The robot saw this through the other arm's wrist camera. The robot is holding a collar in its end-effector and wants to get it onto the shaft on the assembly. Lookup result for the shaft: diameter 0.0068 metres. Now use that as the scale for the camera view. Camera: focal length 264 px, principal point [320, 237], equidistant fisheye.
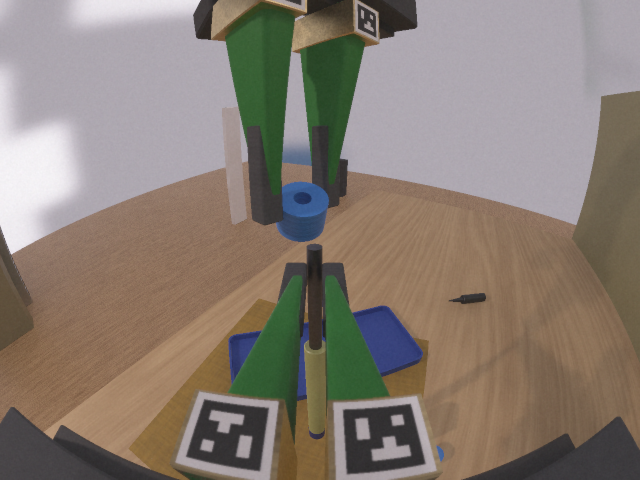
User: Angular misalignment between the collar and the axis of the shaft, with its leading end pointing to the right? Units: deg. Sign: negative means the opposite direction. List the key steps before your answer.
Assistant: Leading end at [300, 223]
10 mm back along its center line: [301, 206]
If it were straight, that would be at [299, 201]
The difference has a component of 2.2 px to the right
At about 2.44 px/mm, that's 2.2 / 2.44 = 0.9 mm
Its tail end leans asin(0.9 / 10) = 5° that way, so its leading end points to the left
Answer: -5
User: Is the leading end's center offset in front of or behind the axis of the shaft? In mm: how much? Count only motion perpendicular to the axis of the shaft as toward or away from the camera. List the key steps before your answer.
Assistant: Leading end at [300, 223], shaft at [314, 246]
Gap along the axis ≈ 8.2 mm
Pushed straight on, it lands at [300, 241]
Its miss has a component of 6.0 px away from the viewer
Scale that way ≈ 0.93 px/mm
Offset = 6.0 / 0.93 = 6.5 mm
Answer: Behind, 6.5 mm
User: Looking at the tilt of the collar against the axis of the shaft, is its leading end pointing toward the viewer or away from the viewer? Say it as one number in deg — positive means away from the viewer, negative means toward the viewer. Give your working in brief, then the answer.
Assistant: If it were straight, the collar would be seen about 71° from end-on
It's seen about 43° from end-on
Its tail end leans 71 - 43 = 28° toward the viewer, so its leading end points away from the viewer
Answer: 28
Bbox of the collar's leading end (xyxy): [276, 207, 323, 242]
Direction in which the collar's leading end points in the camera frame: [-0.11, 0.64, 0.76]
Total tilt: 29°
